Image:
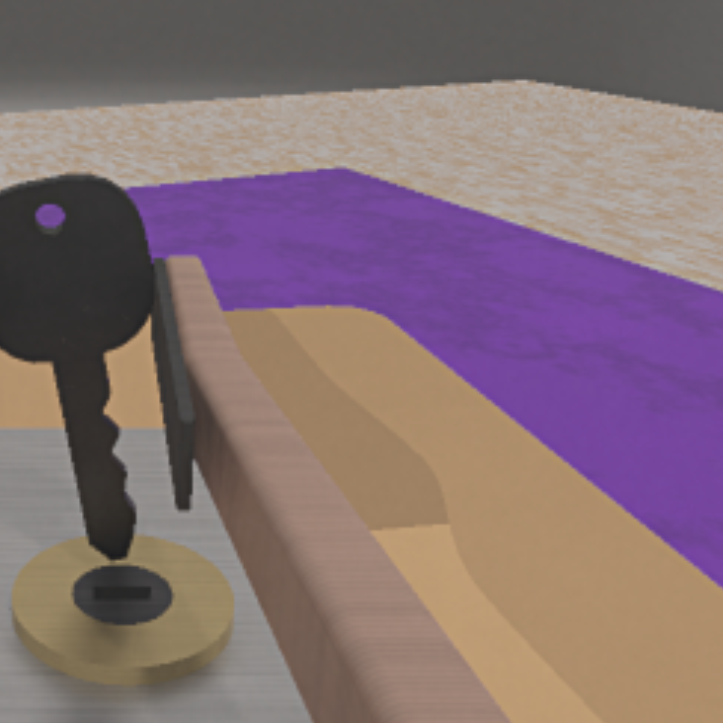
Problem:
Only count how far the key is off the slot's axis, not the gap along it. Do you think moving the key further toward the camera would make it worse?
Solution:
No
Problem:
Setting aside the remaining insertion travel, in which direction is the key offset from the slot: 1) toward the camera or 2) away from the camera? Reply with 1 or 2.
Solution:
2
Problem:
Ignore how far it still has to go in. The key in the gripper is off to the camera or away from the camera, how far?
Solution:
Away from the camera, 6.7 mm.
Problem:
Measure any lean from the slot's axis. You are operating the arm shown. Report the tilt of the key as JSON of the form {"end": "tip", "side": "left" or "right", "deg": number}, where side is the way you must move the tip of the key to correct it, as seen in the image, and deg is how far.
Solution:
{"end": "tip", "side": "left", "deg": 11}
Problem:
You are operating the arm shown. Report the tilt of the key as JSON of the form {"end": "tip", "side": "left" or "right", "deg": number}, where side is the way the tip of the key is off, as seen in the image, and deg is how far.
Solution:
{"end": "tip", "side": "right", "deg": 11}
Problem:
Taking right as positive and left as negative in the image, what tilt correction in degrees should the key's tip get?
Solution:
-11°
